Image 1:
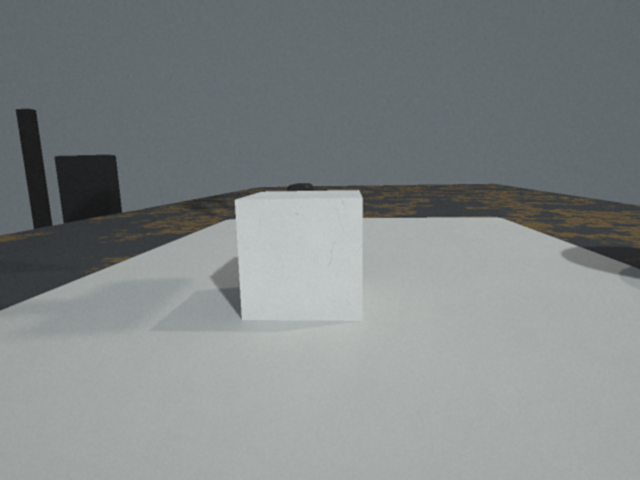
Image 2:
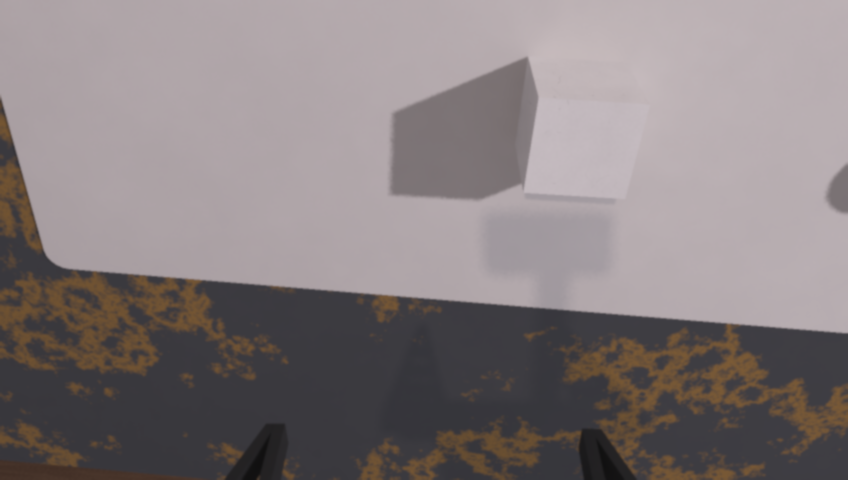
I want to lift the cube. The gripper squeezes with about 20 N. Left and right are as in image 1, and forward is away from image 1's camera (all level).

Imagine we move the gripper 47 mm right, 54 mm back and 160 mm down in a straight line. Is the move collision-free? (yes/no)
yes
